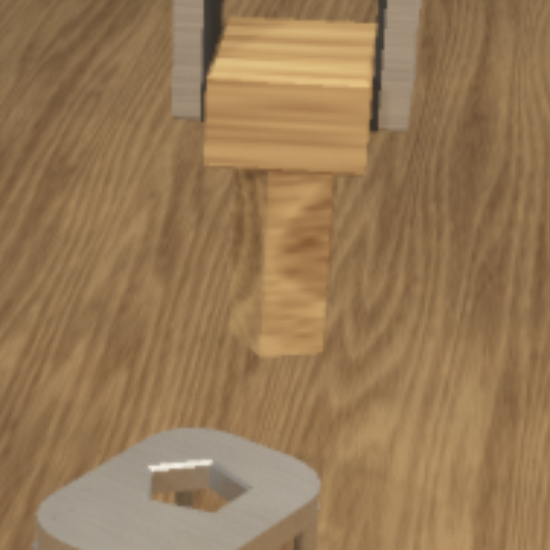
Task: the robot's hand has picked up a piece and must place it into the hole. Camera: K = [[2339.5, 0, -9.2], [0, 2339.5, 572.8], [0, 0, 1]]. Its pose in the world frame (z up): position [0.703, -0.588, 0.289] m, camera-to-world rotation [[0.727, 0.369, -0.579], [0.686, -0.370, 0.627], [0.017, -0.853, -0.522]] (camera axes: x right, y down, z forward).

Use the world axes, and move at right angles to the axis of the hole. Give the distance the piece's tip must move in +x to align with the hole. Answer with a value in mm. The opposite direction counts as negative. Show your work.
Move right ≈ -16.6 mm, along [0.81, 0.59, 0.00]
Move away from the camera ≈ -12.4 mm, along [-0.59, 0.81, 0.00]
x: -16.6 × 0.81 + -12.4 × -0.59 = -6.1 mm
Answer: -6.1
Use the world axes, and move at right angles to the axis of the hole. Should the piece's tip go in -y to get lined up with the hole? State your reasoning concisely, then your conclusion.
Move right ≈ -16.6 mm, along [0.81, 0.59, 0.00]
Move away from the camera ≈ -12.4 mm, along [-0.59, 0.81, 0.00]
y: -16.6 × 0.59 + -12.4 × 0.81 = -19.8 mm
Answer: yes
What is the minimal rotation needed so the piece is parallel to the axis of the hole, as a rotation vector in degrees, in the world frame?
[-4, 0, 0]
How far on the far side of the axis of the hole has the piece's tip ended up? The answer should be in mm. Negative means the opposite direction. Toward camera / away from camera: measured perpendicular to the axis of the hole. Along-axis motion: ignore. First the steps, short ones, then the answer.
Leading end at (281, 334), hole at (195, 484)
Gap along the axis ≈ 33.0 mm
Pushed straight in, it lands at (270, 464)
Its miss has a component of 26.2 px away from the camera
Scale that way ≈ 2.11 px/mm
Offset = 26.2 / 2.11 = 12.4 mm
Answer: 12.4
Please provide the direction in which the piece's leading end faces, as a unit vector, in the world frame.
[0.00, 0.07, -1.00]
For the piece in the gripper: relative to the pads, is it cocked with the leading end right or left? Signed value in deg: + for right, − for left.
0
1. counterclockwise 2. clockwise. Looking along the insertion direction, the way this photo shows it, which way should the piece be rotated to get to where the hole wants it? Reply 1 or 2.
2
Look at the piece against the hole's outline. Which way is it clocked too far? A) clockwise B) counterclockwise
B
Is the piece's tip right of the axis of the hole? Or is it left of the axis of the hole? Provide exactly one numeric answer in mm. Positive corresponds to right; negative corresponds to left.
16.6
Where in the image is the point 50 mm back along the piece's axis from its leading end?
(292, 124)
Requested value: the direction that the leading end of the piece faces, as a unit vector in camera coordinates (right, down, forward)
[0.03, 0.83, 0.56]
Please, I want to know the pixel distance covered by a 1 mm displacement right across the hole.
4.4
